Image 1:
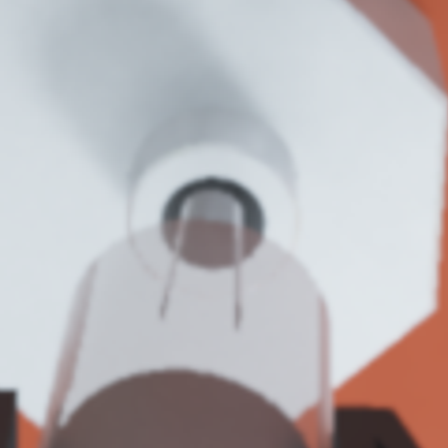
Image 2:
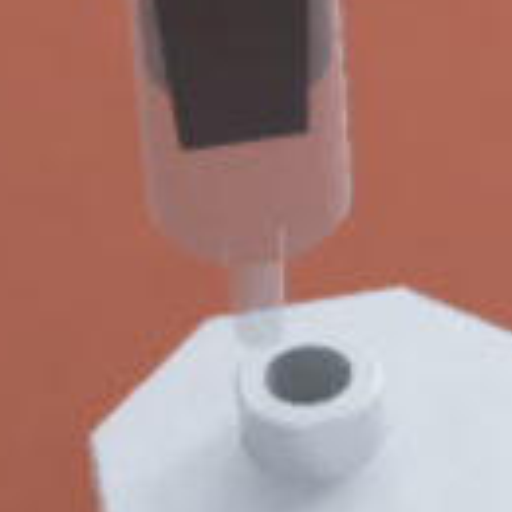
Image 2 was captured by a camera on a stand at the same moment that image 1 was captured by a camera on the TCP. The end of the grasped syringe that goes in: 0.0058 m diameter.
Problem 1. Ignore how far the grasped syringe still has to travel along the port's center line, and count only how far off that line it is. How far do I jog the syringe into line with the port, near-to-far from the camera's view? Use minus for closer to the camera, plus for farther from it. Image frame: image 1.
+4.1 mm
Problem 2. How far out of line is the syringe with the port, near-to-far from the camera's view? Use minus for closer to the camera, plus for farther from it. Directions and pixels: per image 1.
-4.1 mm
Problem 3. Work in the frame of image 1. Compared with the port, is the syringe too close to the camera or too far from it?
Too close
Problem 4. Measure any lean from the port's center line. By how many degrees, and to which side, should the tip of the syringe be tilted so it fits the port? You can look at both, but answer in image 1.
3° to the left
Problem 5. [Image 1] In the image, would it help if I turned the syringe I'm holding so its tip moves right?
No
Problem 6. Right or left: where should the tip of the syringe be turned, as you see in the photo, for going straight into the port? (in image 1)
left
